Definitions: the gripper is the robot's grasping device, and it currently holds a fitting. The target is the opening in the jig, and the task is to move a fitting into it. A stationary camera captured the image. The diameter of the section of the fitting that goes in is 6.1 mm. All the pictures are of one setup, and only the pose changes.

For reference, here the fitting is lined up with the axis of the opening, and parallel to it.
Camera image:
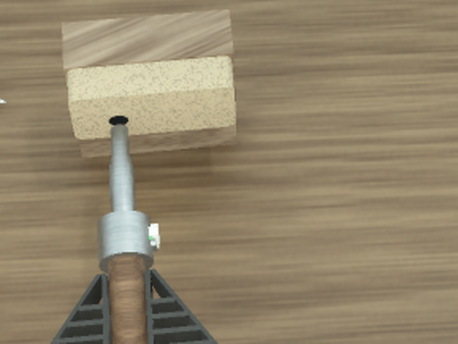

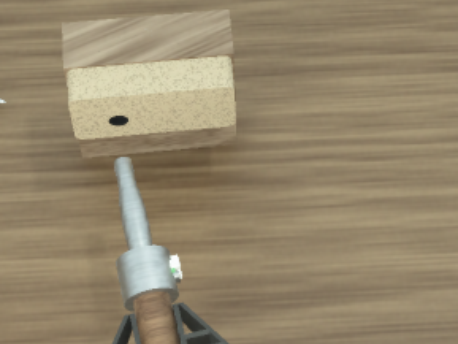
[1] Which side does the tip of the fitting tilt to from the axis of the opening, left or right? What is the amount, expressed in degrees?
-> Left, 8°
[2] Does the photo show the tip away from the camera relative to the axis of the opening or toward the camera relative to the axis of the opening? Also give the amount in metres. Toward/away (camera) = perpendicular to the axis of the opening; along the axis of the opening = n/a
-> Toward, 0.0036 m
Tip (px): (122, 161)
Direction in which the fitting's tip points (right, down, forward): [-0.24, -0.82, 0.52]
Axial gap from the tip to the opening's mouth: 0.0181 m

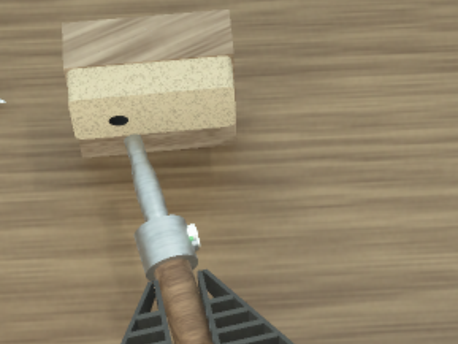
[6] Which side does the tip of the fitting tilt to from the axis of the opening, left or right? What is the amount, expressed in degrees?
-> Left, 12°
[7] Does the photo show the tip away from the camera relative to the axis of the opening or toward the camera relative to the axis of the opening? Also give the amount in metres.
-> Away, 0.0014 m
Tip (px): (132, 138)
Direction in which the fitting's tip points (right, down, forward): [-0.30, -0.79, 0.53]
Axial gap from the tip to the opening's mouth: 0.0067 m

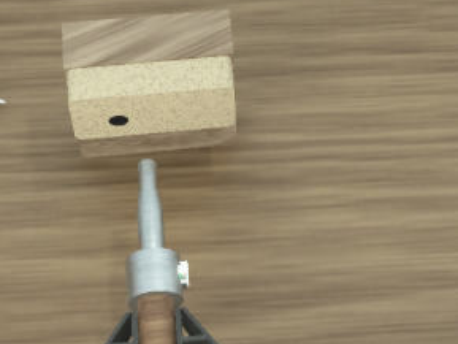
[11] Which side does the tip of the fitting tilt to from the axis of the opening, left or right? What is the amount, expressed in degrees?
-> 0°
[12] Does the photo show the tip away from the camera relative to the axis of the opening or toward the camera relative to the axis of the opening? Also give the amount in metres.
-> 0.0000 m
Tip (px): (146, 163)
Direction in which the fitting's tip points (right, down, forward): [-0.10, -0.82, 0.56]
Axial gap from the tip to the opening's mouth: 0.0175 m

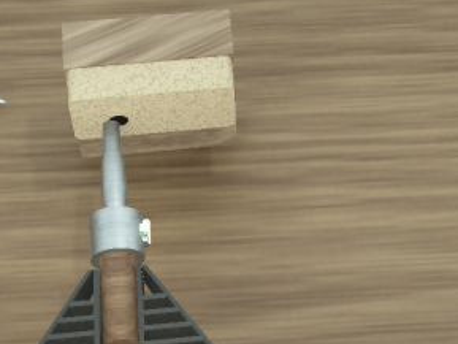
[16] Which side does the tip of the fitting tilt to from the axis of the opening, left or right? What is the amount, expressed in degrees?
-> 0°
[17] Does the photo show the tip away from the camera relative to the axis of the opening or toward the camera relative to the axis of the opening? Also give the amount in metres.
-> Toward, 0.0001 m
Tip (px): (110, 124)
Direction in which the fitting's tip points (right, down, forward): [-0.10, -0.83, 0.55]
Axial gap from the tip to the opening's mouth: 0.0014 m

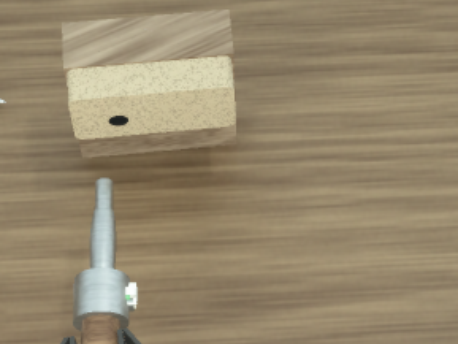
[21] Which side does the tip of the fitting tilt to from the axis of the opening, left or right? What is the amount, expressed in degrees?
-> Right, 3°
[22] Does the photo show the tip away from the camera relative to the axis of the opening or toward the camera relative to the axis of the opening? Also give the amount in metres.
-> Away, 0.0004 m
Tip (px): (104, 182)
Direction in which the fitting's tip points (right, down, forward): [-0.04, -0.81, 0.58]
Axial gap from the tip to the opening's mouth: 0.0236 m

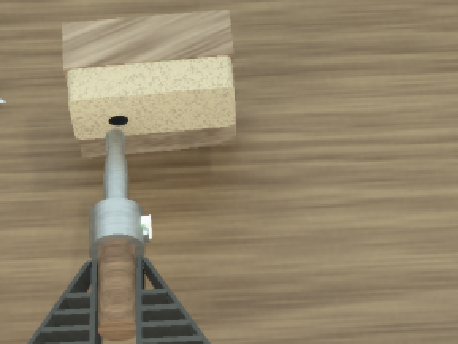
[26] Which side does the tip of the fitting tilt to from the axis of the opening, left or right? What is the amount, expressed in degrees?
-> Right, 1°
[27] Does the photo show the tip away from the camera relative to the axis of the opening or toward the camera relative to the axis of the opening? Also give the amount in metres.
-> Away, 0.0001 m
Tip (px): (115, 134)
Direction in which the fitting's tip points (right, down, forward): [-0.09, -0.68, 0.73]
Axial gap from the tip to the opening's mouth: 0.0054 m

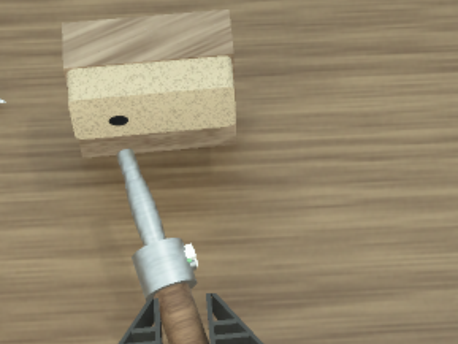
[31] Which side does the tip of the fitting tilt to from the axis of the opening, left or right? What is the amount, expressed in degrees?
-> Left, 14°
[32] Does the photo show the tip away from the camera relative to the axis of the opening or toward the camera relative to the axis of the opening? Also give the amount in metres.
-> Toward, 0.0001 m
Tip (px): (124, 152)
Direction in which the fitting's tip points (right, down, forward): [-0.34, -0.86, 0.39]
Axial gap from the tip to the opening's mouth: 0.0128 m
